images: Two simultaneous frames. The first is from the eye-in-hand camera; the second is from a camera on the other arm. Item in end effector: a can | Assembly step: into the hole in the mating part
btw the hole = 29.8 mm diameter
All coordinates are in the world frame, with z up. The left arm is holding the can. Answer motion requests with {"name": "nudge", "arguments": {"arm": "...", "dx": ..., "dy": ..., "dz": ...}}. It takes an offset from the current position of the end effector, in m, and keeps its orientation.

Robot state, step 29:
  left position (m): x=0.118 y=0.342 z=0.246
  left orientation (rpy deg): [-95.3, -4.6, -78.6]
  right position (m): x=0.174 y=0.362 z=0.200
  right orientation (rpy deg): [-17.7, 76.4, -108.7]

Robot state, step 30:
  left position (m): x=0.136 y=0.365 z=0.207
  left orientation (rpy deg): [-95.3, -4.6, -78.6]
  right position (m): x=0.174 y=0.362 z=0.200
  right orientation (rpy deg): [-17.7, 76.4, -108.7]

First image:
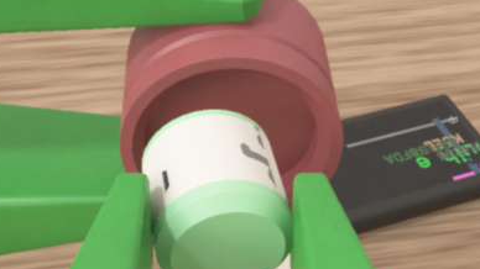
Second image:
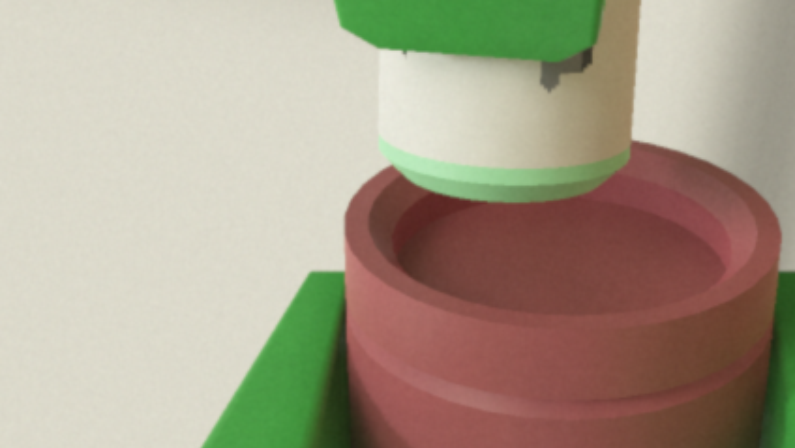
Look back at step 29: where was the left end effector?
x=0.118 y=0.342 z=0.246

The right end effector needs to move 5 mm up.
{"name": "nudge", "arguments": {"arm": "right", "dx": 0.000, "dy": 0.000, "dz": 0.005}}
